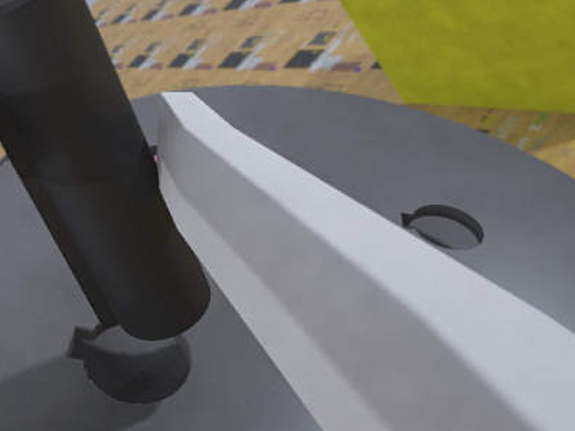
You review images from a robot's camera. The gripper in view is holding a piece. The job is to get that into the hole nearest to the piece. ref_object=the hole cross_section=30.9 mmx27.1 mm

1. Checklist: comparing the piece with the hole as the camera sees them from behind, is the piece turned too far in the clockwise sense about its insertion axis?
No
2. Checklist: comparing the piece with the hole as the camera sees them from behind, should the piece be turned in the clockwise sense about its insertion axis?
Yes
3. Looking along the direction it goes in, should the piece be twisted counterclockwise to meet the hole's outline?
No.
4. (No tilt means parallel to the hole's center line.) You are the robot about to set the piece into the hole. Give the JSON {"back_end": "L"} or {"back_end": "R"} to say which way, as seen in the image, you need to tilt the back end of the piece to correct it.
{"back_end": "R"}
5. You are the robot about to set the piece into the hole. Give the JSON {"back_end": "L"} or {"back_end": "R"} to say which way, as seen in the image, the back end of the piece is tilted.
{"back_end": "L"}
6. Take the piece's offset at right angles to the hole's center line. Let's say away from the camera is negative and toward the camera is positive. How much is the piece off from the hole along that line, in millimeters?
-4.2 mm
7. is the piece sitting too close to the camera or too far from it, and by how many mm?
too far from the camera, 4.2 mm
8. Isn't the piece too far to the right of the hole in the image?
Yes
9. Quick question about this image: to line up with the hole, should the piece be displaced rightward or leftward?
It should be displaced leftward.
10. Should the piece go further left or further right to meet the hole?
left
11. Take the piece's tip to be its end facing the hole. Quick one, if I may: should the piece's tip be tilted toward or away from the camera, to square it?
Away
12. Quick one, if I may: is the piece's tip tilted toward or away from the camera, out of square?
Toward
